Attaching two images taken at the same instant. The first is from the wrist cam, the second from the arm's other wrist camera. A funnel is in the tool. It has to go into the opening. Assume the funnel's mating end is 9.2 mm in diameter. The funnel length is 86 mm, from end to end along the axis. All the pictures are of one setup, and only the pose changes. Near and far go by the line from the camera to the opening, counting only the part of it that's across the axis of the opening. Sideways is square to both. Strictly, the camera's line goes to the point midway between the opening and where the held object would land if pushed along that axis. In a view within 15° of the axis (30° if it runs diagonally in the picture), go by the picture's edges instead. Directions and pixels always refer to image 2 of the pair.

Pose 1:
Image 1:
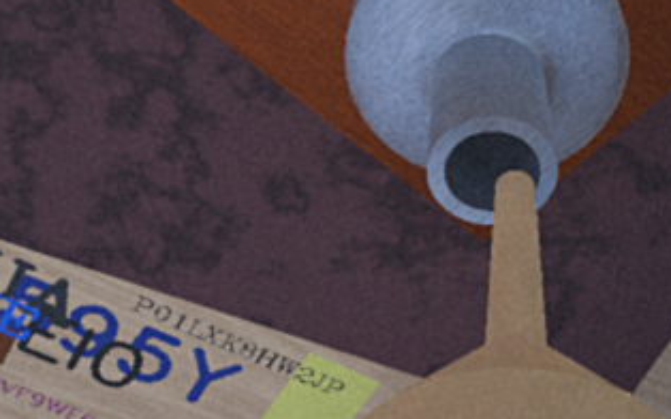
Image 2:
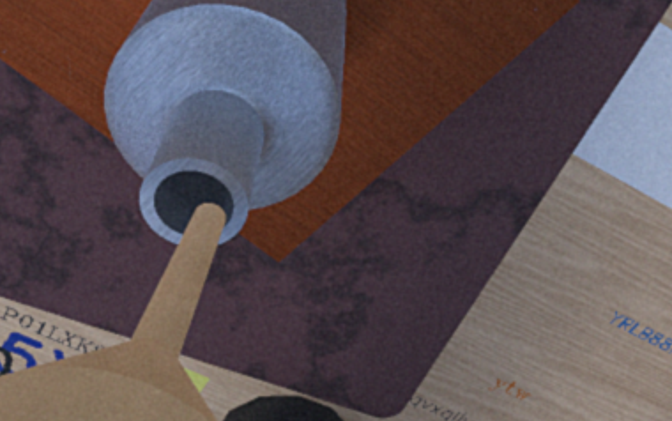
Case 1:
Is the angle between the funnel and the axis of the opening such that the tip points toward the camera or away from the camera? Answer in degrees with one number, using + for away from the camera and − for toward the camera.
3
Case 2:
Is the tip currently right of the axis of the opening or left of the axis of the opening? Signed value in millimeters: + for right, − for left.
4
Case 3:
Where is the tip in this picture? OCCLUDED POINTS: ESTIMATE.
(209, 217)

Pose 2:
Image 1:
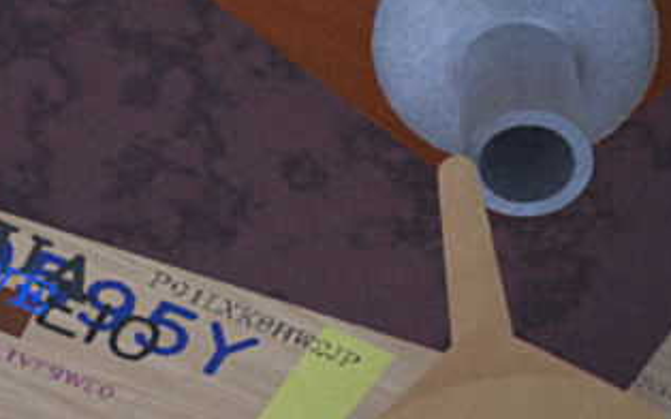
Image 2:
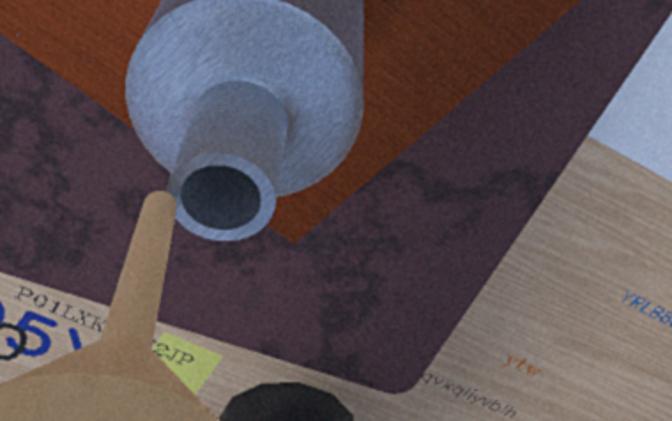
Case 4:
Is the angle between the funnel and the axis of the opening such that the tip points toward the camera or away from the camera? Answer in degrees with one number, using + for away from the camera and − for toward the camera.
5
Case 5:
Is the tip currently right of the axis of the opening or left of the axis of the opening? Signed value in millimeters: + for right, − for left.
-13
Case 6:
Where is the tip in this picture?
(160, 204)

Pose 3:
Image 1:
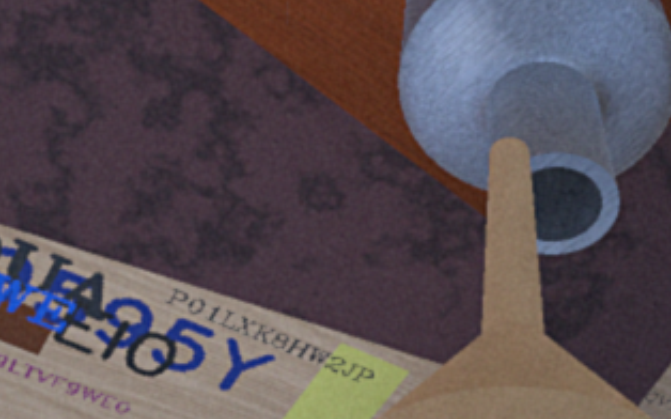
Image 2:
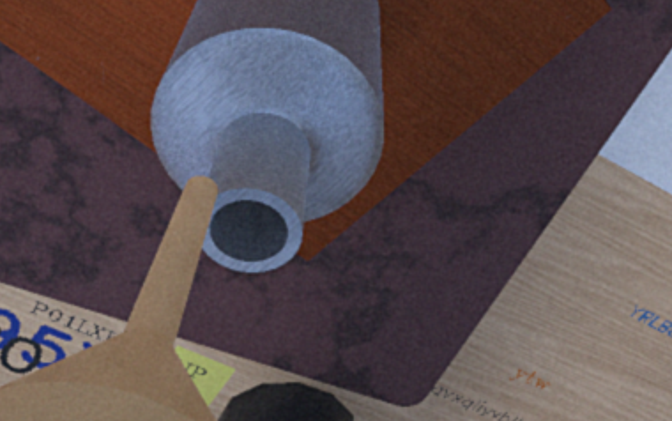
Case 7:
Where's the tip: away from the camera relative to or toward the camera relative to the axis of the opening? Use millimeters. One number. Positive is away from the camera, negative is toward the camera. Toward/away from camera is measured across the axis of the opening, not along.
-11
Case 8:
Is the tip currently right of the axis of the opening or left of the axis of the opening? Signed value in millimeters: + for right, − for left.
-13
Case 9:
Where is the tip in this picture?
(201, 189)

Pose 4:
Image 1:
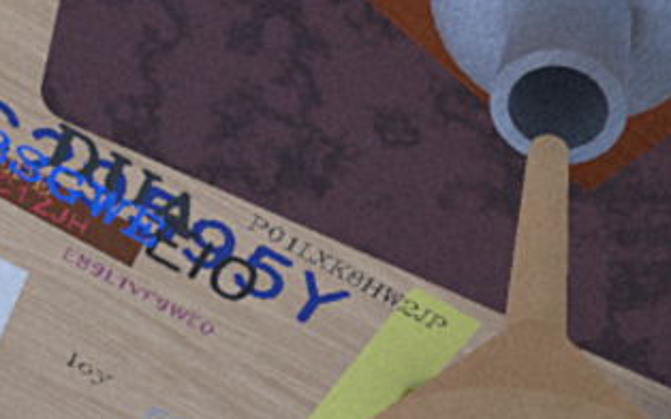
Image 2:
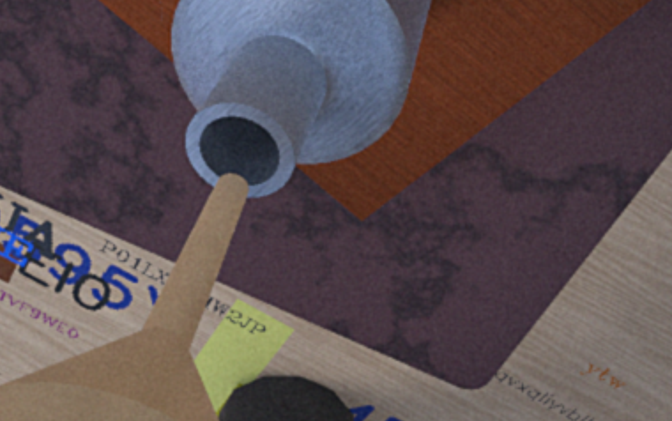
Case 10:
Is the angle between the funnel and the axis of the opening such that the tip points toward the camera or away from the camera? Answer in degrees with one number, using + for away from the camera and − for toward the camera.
1
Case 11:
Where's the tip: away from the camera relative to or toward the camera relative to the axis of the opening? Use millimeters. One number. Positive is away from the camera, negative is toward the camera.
7
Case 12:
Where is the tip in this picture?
(232, 187)

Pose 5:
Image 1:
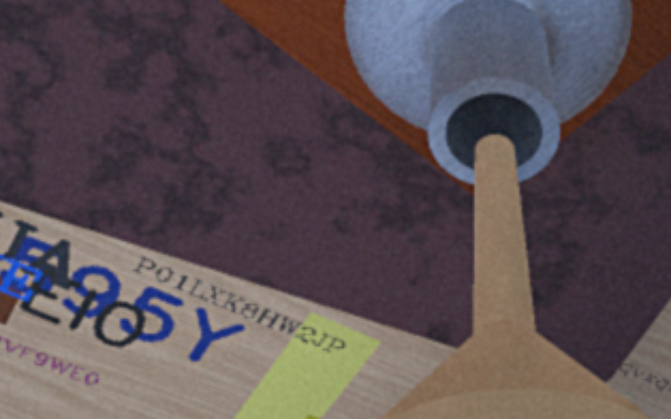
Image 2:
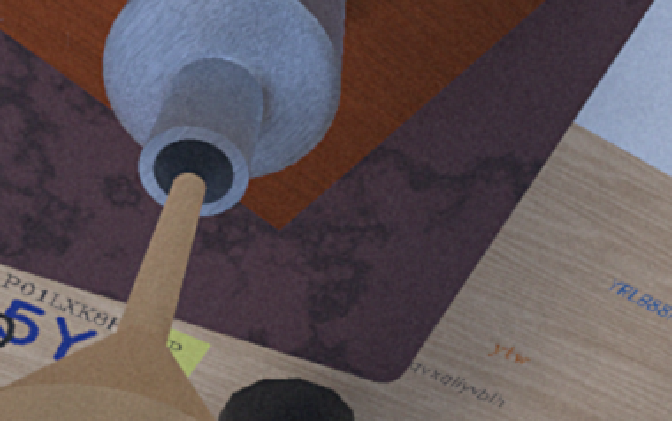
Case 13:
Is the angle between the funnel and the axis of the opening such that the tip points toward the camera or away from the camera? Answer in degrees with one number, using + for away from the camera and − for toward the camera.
0
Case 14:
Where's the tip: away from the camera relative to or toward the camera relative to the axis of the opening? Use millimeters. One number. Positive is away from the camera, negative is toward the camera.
0
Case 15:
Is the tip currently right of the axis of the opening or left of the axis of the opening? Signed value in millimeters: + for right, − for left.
0
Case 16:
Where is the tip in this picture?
(189, 186)

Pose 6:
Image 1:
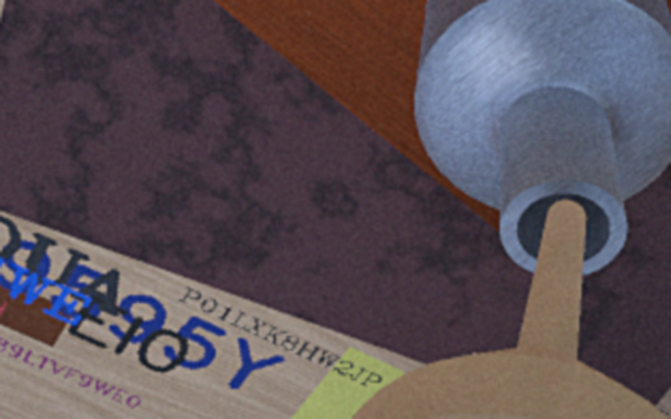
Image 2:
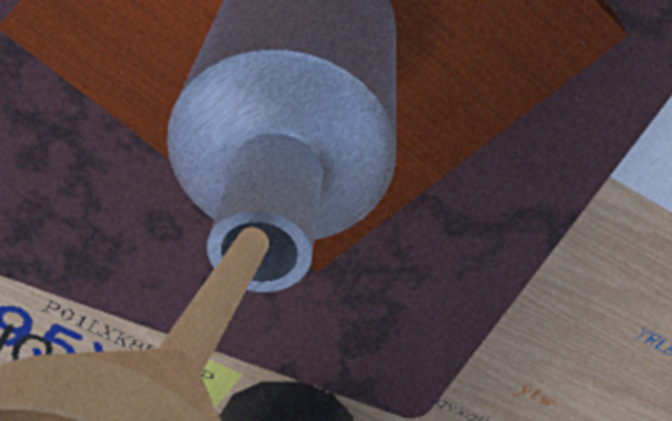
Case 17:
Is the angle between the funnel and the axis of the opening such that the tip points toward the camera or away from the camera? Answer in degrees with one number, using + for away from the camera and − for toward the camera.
9
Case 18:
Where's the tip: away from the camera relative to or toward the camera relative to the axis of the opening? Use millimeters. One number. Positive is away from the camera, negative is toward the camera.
-8
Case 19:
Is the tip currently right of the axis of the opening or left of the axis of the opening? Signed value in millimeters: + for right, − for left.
-2
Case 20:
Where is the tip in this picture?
(253, 241)
